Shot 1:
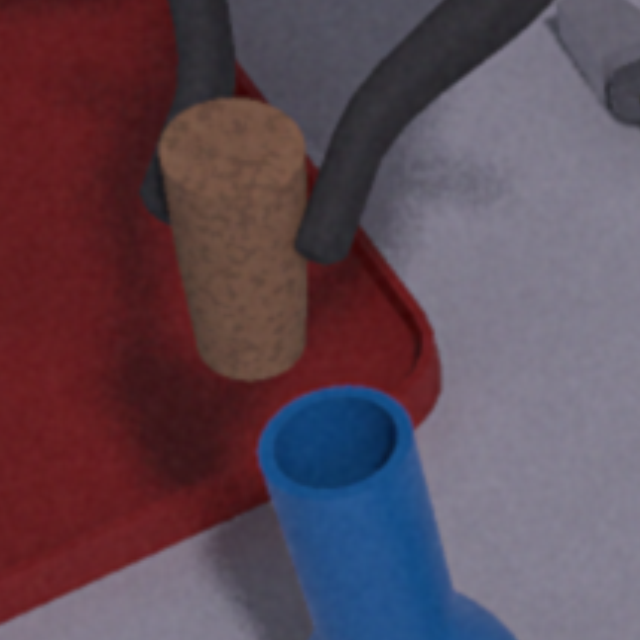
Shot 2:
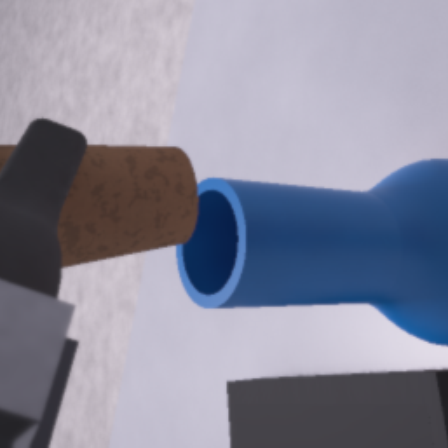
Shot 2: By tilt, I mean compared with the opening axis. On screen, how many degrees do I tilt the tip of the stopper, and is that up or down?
8°, down
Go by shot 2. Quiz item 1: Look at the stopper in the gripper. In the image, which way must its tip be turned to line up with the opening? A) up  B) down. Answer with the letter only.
B
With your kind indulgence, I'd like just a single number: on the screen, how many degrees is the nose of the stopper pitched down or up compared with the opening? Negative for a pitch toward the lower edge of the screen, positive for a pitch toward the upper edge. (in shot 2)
+8°
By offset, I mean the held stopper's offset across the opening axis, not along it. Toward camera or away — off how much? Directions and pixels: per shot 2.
11.6 mm toward the camera.
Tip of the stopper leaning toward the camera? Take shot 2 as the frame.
Yes
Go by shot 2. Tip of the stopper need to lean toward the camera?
No
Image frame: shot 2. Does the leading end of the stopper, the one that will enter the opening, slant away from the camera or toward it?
toward
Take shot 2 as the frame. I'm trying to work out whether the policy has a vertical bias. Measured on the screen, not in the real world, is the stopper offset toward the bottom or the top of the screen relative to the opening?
Top
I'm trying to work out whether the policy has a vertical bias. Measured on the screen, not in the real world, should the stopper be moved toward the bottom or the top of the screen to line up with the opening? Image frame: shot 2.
Bottom
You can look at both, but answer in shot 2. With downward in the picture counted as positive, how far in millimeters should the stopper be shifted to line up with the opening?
+7.9 mm
